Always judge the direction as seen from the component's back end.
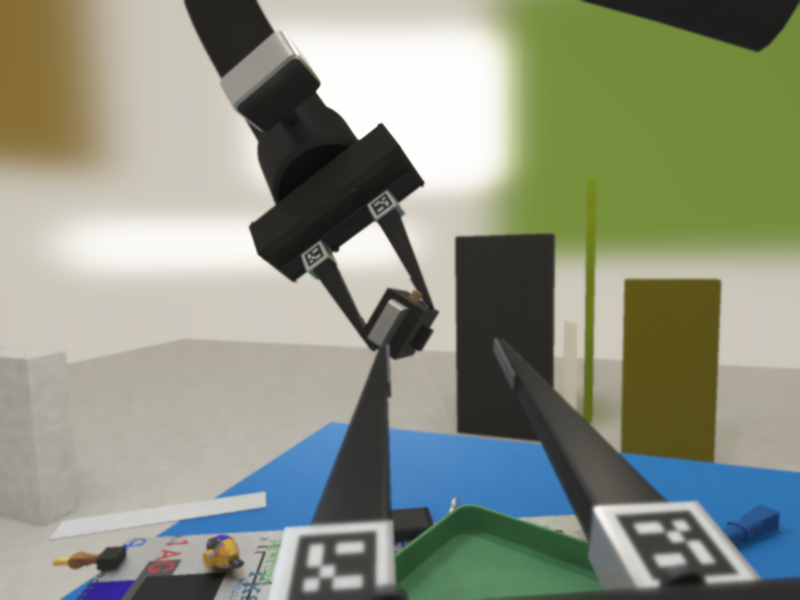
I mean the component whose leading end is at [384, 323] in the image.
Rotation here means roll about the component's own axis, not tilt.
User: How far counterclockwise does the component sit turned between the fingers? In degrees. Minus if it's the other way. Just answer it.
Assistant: -23
